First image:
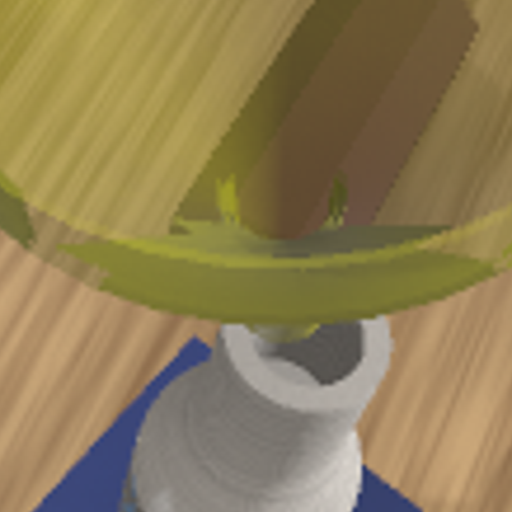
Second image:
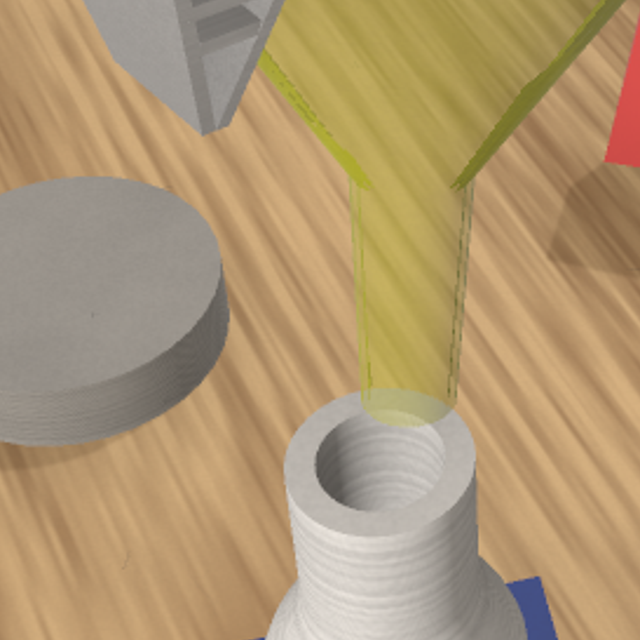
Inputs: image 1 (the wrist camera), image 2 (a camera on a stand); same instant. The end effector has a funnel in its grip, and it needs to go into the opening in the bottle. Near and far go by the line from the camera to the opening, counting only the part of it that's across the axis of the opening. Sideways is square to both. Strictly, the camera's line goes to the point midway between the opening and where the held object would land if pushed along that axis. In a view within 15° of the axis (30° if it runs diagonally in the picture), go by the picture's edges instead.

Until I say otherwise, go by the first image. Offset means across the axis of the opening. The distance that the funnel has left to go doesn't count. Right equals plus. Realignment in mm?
4.5 mm
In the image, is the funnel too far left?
Yes
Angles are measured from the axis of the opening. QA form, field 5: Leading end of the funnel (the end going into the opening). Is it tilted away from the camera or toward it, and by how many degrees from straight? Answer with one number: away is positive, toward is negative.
11°
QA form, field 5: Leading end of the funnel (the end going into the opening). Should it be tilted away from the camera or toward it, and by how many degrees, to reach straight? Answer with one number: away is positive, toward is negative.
-11°
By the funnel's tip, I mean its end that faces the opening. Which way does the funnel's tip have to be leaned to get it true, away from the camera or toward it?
Toward
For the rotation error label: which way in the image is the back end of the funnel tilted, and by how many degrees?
Left, 8°
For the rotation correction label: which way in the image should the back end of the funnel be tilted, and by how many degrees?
Right, 8°
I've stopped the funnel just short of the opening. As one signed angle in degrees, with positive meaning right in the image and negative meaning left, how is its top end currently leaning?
-8°
